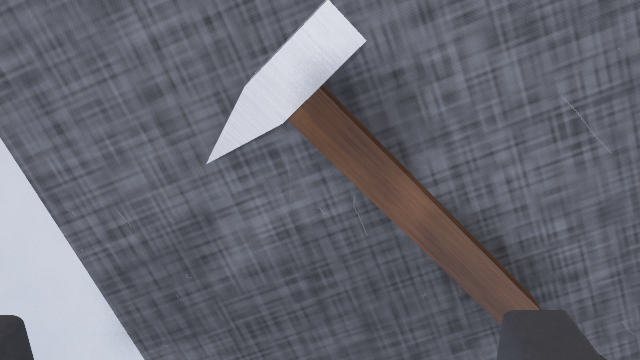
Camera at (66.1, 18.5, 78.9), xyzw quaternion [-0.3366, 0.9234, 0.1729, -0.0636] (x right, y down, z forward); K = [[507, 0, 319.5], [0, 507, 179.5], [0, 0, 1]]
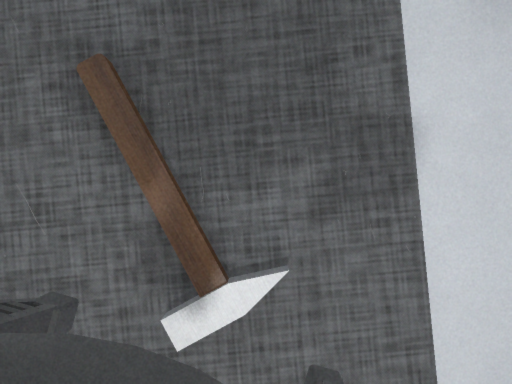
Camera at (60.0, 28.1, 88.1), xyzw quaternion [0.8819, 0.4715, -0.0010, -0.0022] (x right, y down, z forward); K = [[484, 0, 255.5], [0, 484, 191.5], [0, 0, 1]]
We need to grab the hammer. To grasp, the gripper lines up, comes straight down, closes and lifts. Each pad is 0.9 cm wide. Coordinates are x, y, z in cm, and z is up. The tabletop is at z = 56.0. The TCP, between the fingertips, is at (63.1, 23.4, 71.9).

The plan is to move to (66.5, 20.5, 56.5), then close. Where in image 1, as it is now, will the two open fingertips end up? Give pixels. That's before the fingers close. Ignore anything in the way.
(184, 15) and (374, 13)

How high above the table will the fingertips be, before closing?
0.5 cm

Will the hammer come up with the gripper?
No.
